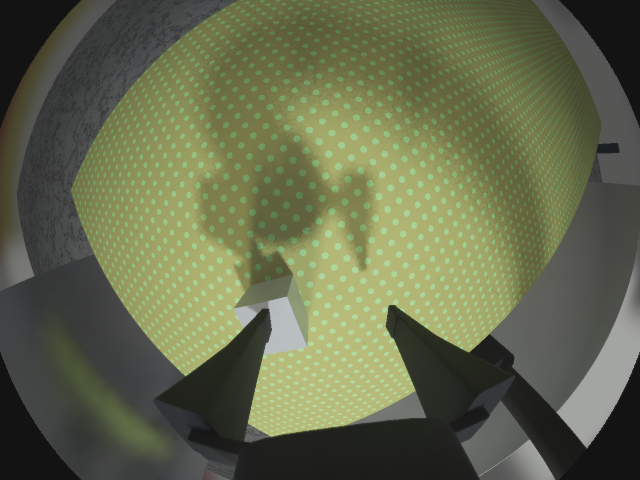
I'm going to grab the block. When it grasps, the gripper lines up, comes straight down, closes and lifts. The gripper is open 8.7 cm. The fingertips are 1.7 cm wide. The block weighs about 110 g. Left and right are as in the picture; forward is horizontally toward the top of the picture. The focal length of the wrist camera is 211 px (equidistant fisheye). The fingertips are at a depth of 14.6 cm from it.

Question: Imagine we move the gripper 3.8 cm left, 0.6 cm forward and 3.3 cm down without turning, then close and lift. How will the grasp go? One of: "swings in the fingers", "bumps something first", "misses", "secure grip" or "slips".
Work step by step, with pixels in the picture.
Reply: Open fingertips: (236, 292) and (334, 293)
Their height above the table: 2.7 cm
Way in: clear.
The fingers overlap it by 2.3 cm from their tips.
Width at the pads: 4.7 cm
Once gripped, the pads press on it head-on.
Weight: about 110 g
Center of mass: (275, 314), 2.3 cm horizontally from the middle of where it's gripped
The pads can hold that.
Answer: secure grip
